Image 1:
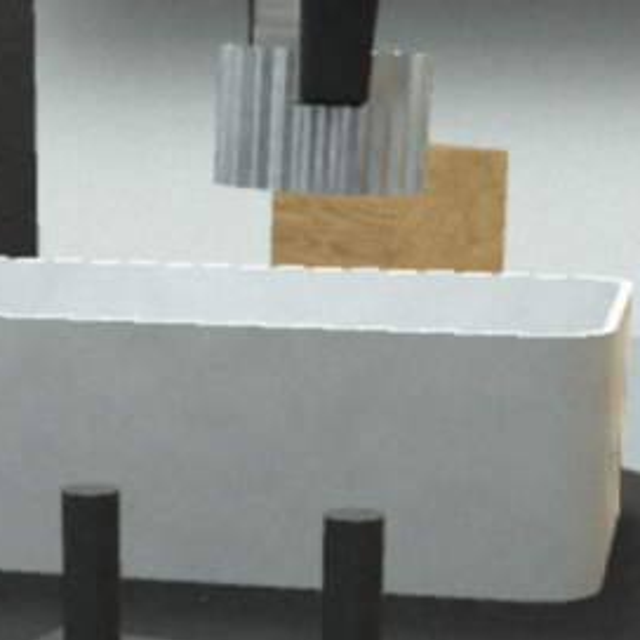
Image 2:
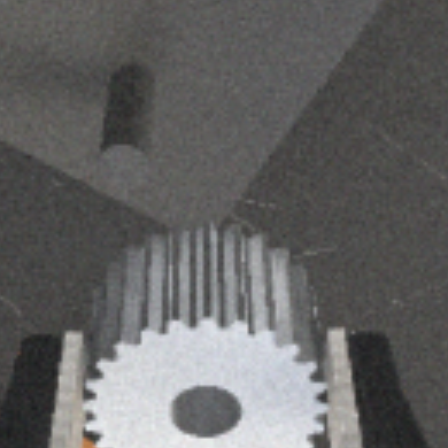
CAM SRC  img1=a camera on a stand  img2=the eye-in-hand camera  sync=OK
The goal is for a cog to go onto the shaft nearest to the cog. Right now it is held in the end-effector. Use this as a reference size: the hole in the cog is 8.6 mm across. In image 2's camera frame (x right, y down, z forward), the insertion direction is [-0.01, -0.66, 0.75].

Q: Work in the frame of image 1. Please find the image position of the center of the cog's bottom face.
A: (318, 187)

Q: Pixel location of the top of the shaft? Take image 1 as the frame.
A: (354, 514)

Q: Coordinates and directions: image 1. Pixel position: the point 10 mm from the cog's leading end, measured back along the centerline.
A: (322, 111)

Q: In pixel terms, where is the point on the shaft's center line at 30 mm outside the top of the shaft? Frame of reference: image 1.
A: (359, 292)

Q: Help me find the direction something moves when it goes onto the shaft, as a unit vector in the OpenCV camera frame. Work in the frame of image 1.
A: [-0.01, 0.96, 0.28]

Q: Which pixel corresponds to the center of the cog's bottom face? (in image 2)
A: (204, 313)

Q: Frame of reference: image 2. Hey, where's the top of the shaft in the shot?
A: (123, 167)

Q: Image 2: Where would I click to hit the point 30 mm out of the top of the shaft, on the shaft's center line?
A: (111, 276)

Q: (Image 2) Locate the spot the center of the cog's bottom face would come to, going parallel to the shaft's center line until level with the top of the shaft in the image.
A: (204, 150)

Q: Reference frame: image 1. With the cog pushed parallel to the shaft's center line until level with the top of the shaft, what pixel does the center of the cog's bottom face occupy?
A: (313, 495)

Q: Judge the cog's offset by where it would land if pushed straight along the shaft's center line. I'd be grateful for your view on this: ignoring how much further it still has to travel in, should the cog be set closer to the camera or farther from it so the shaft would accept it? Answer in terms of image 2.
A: farther

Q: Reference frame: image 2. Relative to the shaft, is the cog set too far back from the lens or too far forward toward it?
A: Too far forward toward the lens, 4.2 mm.

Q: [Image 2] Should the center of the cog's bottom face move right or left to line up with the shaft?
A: left

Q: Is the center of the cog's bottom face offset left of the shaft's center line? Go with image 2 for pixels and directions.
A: no

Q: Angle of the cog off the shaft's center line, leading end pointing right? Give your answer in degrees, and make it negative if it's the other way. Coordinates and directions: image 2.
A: 0

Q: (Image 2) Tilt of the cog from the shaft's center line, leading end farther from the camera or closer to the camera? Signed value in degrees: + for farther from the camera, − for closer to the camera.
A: -2
